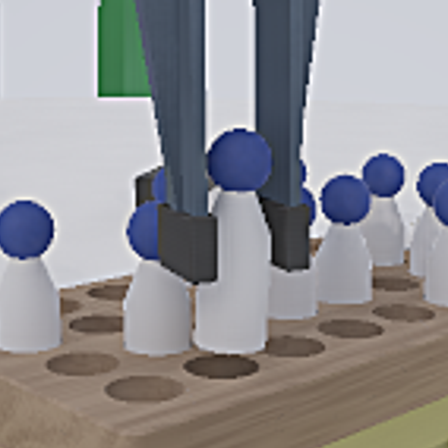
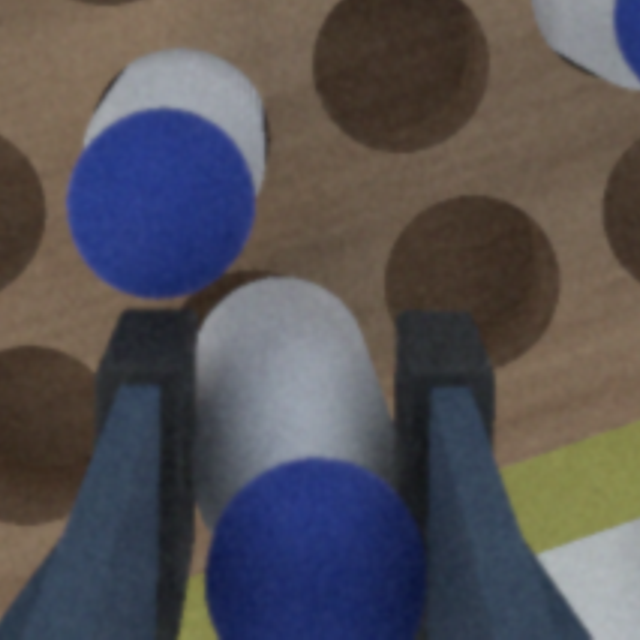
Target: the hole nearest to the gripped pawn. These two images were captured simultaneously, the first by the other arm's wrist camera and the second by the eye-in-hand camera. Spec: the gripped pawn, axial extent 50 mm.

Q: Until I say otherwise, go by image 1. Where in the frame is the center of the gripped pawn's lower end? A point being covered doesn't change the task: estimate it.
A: x=229, y=345
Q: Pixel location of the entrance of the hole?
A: x=221, y=366
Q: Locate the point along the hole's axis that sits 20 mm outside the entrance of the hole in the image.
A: x=222, y=281
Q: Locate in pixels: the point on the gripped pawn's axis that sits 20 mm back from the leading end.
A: x=234, y=259
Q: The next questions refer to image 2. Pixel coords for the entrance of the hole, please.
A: x=252, y=359
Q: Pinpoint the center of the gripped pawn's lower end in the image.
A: x=279, y=362
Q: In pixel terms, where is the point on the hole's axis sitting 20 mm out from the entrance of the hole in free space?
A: x=252, y=437
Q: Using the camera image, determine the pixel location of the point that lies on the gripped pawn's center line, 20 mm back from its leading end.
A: x=293, y=444
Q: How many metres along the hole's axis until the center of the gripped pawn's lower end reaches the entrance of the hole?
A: 0.0045 m
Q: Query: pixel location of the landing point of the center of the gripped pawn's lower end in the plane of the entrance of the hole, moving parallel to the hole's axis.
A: x=278, y=347
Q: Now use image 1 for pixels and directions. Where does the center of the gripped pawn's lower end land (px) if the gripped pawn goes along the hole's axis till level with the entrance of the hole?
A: x=229, y=363
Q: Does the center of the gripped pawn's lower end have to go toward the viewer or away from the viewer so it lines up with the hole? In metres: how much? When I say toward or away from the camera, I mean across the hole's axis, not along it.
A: 0.0021 m toward
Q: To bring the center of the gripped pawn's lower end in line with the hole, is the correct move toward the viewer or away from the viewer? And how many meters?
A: 0.0021 m toward
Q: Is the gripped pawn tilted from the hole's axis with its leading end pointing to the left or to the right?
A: Left
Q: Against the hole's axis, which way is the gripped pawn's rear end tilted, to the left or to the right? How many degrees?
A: 2.0° right
